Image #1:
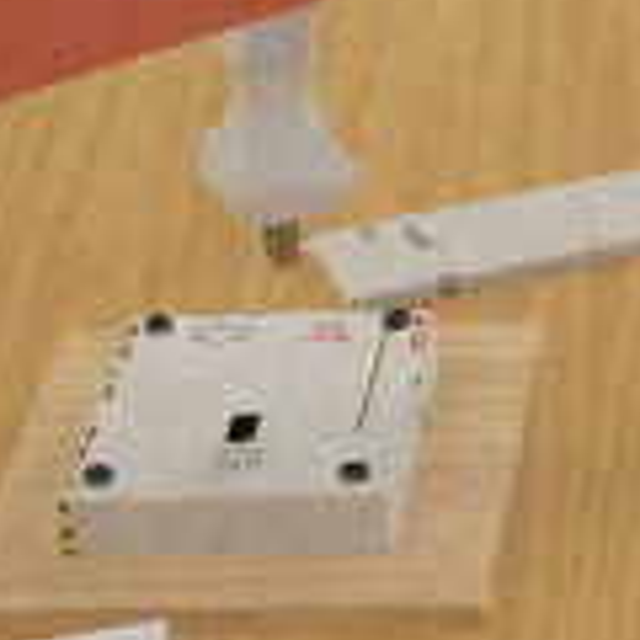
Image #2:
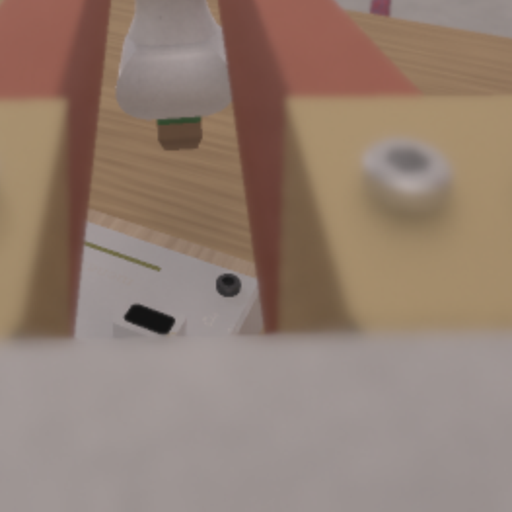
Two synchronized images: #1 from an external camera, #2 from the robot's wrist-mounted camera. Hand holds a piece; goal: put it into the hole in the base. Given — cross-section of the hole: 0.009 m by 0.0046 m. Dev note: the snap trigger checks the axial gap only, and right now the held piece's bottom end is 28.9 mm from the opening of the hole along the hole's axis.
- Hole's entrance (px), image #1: [242, 427]
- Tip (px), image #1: [281, 261]
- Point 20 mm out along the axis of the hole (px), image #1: [229, 311]
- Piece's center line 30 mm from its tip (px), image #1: [270, 70]
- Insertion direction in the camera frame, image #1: [0.08, 0.91, 0.41]
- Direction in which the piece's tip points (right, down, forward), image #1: [0.04, 0.95, 0.32]
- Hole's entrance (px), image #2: [149, 319]
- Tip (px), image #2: [181, 145]
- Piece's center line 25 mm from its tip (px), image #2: [171, 12]
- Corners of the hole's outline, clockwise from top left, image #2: [133, 302], [177, 318], [166, 337], [121, 319]
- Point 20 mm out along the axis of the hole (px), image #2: [150, 217]
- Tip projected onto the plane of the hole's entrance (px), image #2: [179, 287]
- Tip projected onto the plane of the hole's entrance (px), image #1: [299, 431]
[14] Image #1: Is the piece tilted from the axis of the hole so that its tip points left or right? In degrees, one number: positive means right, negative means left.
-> -2
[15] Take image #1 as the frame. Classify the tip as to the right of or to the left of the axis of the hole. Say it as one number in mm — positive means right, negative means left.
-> 8.6
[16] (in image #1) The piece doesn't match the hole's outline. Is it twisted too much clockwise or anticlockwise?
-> anticlockwise
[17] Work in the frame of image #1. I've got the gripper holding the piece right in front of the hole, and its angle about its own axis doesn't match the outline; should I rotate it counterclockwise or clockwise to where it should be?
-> Rotate it 26° clockwise.
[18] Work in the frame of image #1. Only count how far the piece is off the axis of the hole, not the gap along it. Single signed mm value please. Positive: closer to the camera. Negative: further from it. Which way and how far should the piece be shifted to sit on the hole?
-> -3.3
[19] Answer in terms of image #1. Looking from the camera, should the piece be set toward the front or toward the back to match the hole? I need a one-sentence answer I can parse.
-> It should be set toward the back.
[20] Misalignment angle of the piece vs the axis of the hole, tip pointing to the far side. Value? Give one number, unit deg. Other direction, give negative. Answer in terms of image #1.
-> -5
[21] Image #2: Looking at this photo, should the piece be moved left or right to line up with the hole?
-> It should be moved left.
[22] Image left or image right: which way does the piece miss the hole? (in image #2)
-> Image right
